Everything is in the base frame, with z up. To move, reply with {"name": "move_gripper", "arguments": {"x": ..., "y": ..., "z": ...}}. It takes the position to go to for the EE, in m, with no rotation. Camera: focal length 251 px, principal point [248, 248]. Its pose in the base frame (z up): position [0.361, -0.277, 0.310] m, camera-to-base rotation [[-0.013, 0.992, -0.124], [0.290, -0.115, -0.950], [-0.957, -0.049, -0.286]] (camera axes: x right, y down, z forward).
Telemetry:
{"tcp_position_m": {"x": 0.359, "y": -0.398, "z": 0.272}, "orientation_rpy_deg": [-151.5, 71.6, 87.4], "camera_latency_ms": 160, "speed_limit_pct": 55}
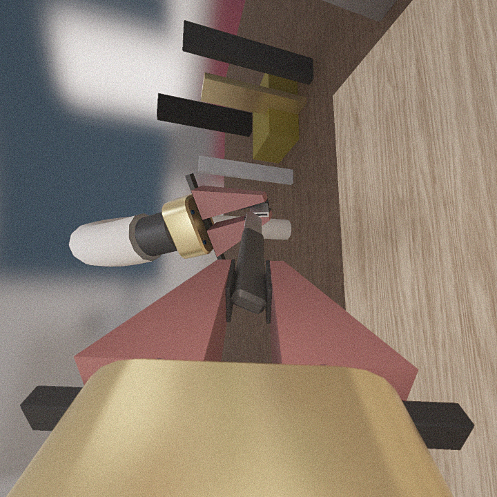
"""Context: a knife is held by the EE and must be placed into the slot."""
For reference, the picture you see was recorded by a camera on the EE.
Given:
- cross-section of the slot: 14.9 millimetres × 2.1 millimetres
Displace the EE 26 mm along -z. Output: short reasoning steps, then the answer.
Now at {"x": 0.359, "y": -0.398, "z": 0.272}
Move by {"x": 0.000, "y": 0.000, "z": -0.026}
x: 0.359 + 0.000 = 0.359
y: -0.398 + 0.000 = -0.398
z: 0.272 - 0.026 = 0.246
Final answer: {"name": "move_gripper", "arguments": {"x": 0.359, "y": -0.398, "z": 0.246}}

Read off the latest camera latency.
160 ms

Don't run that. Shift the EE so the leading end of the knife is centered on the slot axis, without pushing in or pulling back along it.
{"name": "move_gripper", "arguments": {"x": 0.362, "y": -0.398, "z": 0.267}}
